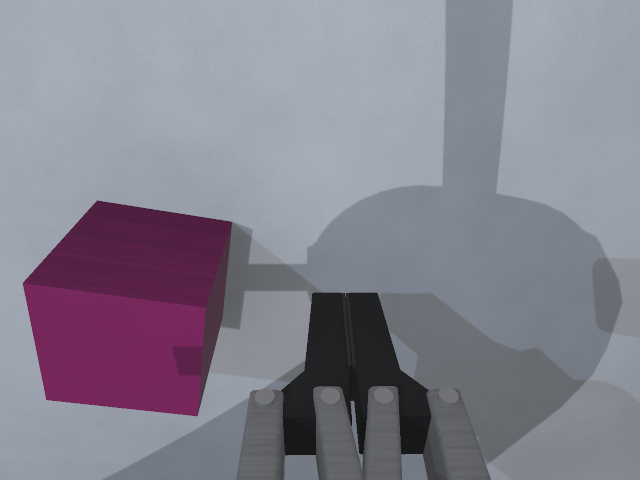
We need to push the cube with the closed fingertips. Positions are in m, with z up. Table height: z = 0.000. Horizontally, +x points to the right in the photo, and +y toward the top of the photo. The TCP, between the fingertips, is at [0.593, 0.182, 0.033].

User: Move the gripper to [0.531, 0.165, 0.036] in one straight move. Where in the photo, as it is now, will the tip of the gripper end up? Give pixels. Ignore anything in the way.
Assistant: [158, 357]

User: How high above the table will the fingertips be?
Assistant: 0.036 m

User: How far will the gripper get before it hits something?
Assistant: About 0.034 m

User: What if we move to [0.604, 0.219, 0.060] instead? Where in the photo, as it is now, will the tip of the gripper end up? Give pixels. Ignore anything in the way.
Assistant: [405, 264]

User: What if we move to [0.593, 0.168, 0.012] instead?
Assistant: [340, 301]

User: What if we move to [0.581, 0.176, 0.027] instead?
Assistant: [308, 314]

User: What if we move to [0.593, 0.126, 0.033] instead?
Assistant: [340, 419]
